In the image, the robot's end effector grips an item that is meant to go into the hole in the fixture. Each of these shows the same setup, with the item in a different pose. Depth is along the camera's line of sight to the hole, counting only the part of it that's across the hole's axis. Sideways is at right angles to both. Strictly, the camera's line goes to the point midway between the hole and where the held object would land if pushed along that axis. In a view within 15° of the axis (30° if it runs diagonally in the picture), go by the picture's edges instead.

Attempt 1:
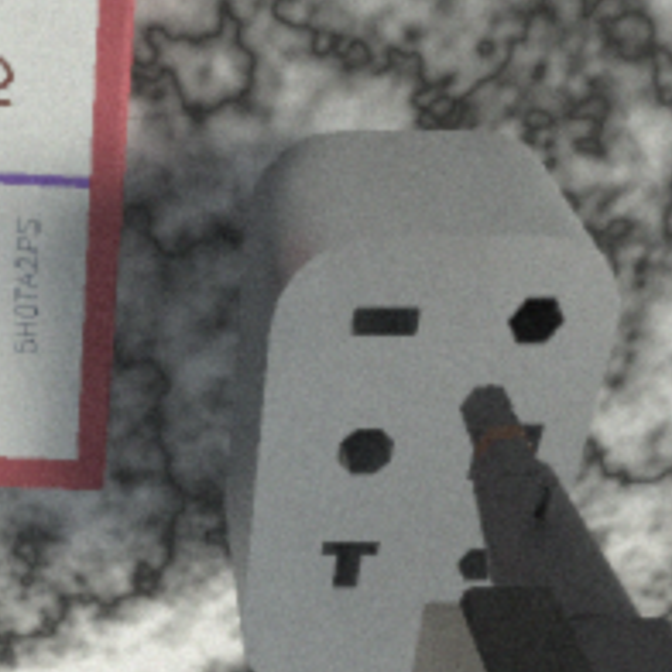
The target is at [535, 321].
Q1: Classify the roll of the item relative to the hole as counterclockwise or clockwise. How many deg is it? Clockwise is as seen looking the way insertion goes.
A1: 2° counterclockwise
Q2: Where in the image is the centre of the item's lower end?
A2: [482, 398]
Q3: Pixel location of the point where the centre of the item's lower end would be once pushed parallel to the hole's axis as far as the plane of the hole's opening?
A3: [452, 325]

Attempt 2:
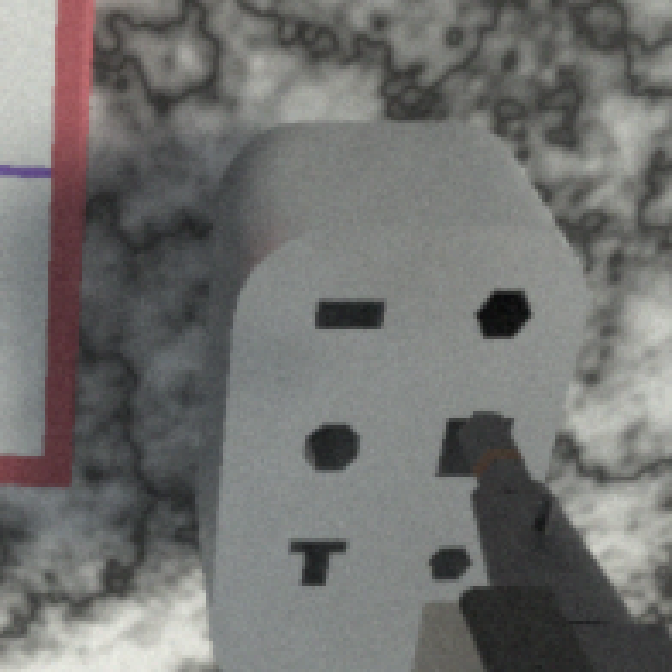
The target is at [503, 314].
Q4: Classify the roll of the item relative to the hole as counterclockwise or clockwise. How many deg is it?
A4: 0°
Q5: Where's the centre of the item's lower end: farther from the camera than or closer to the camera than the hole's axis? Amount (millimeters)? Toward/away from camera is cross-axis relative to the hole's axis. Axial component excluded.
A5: 2.5 mm farther
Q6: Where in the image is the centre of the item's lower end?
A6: [480, 425]
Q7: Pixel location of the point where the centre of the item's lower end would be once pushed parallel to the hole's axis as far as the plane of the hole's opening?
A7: [454, 361]

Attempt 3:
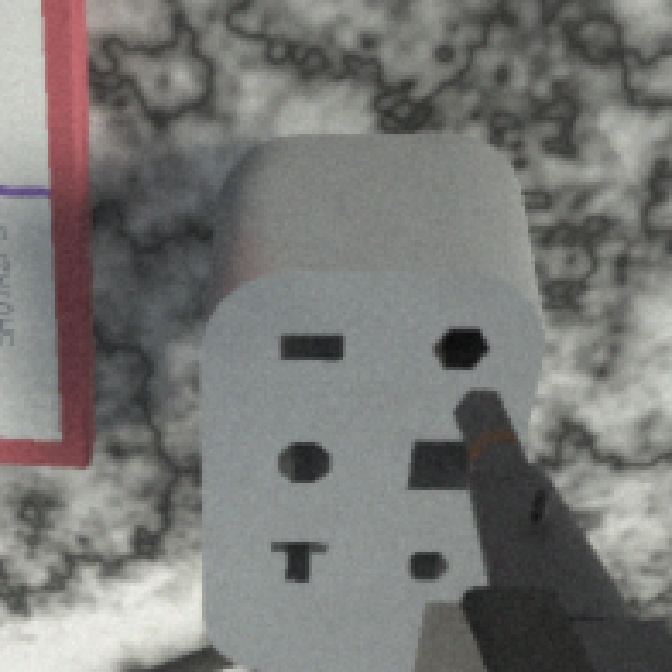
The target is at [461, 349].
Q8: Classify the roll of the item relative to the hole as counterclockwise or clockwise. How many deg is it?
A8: 4° clockwise
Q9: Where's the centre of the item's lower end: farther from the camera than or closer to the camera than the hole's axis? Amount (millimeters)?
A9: 4.2 mm closer
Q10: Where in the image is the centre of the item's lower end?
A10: [475, 403]
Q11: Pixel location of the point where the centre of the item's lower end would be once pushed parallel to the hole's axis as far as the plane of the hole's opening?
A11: [466, 315]
